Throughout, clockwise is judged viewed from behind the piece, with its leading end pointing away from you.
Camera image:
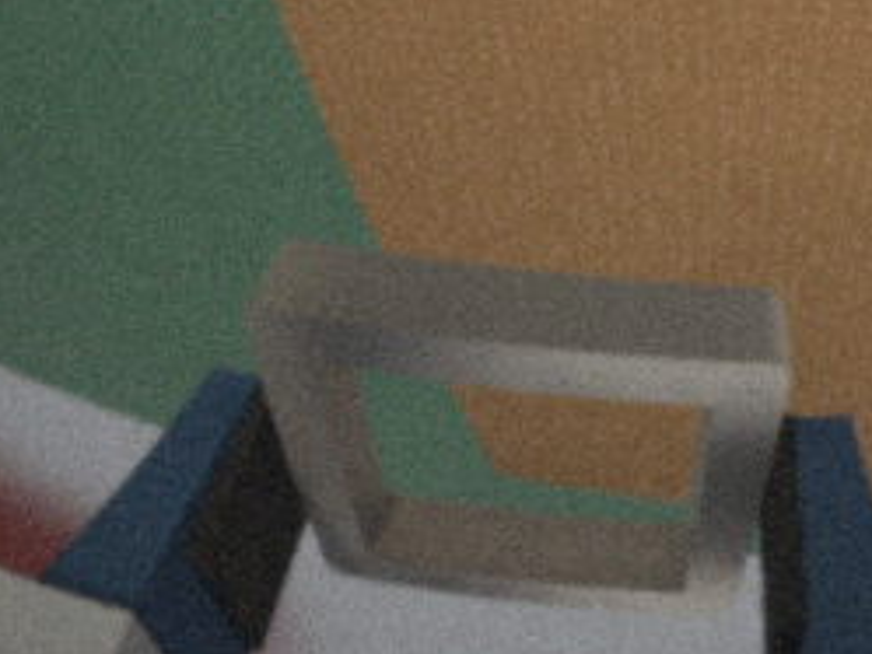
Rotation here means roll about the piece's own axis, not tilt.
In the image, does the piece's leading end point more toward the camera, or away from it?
Away
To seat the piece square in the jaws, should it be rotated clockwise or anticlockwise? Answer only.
Anticlockwise
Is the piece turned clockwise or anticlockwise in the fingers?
Clockwise
